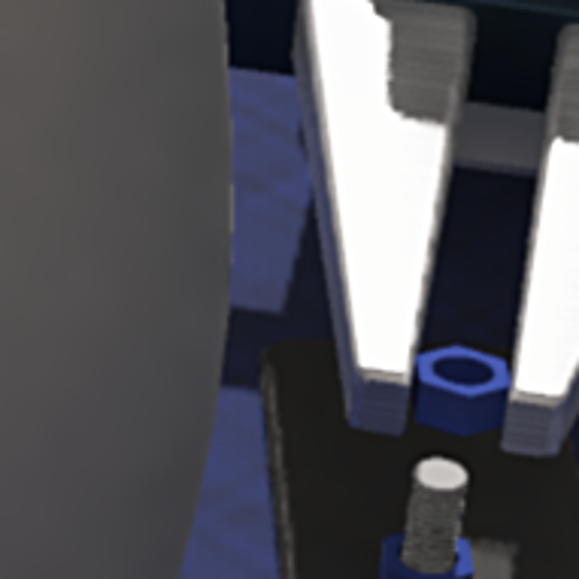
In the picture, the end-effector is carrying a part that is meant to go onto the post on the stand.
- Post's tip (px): (440, 473)
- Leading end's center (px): (456, 412)
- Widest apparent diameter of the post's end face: 53 px
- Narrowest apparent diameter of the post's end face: 30 px
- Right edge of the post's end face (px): (467, 477)
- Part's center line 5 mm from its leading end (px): (463, 371)
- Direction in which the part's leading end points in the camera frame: [-0.09, 0.85, 0.52]
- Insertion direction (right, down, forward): [-0.08, 0.79, 0.60]
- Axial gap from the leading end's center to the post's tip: 10.5 mm
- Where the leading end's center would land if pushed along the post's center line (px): (444, 492)
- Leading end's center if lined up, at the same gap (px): (452, 394)
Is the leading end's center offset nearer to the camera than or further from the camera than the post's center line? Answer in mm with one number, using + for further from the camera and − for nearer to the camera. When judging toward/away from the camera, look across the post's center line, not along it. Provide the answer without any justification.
-3.4
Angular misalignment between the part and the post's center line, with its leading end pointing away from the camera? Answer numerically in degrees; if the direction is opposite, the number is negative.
-5.7
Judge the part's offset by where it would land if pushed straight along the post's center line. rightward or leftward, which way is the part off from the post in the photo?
rightward
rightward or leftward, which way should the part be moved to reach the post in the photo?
leftward
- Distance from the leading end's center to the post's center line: 3.5 mm
